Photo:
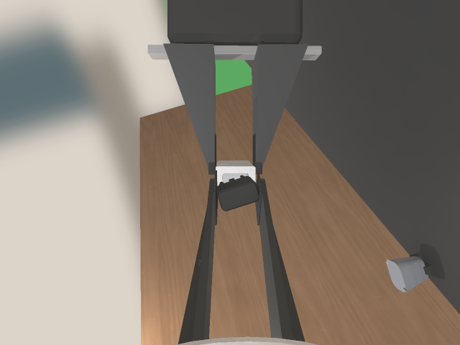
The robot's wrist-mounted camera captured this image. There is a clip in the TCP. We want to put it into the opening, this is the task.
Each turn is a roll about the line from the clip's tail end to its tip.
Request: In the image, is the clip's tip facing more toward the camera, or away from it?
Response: Away

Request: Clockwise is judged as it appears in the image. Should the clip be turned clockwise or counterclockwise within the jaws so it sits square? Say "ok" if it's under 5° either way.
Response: Clockwise
